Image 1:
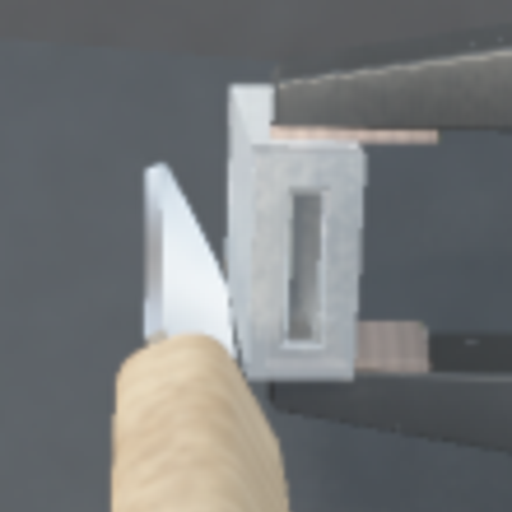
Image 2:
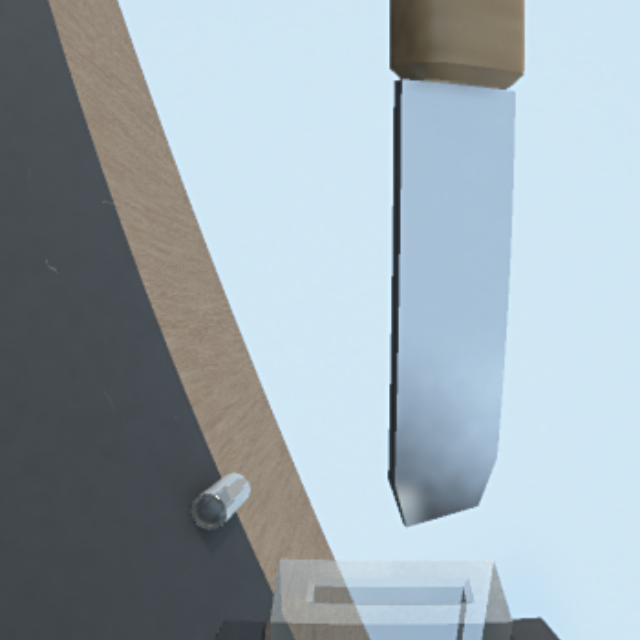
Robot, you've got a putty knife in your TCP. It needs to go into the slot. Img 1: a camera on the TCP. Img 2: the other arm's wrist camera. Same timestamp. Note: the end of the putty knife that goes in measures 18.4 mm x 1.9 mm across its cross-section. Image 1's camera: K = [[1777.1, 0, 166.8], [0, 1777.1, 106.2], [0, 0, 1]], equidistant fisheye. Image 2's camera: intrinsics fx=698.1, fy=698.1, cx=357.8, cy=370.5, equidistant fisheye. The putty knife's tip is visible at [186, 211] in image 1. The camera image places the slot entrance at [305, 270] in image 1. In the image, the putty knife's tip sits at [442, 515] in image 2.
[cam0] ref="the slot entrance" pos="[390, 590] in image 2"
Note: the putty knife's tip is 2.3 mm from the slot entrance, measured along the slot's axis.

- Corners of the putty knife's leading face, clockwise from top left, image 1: [159, 168], [166, 164], [212, 253], [205, 257]
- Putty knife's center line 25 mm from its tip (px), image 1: [190, 278]
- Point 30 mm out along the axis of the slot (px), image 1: [335, 353]
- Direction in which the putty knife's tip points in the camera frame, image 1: [-0.01, -0.25, 0.97]
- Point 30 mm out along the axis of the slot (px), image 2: [401, 379]
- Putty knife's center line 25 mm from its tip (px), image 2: [450, 357]
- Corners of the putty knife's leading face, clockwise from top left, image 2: [403, 524], [474, 503], [478, 506], [406, 527]
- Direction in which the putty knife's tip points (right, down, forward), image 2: [0.00, 0.95, 0.30]
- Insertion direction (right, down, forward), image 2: [-0.02, 0.94, 0.33]
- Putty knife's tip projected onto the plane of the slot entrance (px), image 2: [440, 528]
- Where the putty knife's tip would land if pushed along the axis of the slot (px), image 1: [185, 206]
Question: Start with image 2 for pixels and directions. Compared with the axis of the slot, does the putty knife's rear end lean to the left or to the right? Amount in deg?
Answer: Left, 1°
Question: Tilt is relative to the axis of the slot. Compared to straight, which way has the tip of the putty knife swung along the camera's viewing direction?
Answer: Toward the camera
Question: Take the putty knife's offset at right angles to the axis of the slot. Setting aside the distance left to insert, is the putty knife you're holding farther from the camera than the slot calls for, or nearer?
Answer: Farther
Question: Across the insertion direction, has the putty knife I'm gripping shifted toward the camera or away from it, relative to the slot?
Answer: It has shifted away from the camera.
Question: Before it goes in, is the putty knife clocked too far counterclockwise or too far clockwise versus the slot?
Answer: counterclockwise
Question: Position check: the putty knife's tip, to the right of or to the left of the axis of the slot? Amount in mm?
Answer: Right, 6.5 mm
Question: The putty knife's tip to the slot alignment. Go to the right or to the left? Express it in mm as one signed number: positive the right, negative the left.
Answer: -6.5
